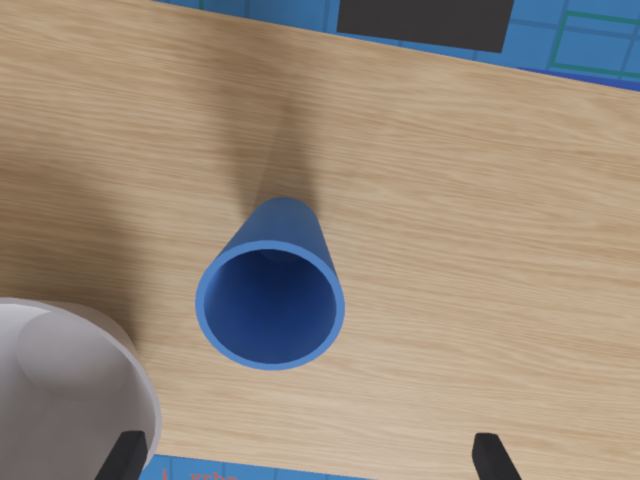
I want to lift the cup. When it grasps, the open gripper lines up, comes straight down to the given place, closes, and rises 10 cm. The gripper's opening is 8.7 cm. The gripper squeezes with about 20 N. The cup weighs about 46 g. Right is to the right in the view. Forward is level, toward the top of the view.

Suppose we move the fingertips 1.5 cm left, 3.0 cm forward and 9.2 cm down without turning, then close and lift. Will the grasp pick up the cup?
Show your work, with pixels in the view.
Open fingertips: [174, 218] and [378, 220]
Their height above the table: 6.3 cm
Way in: clear.
The fingers overlap it by 2.4 cm from their tips.
They meet a corner or a slope.
That's too steep for friction to hold.
Answer: No.
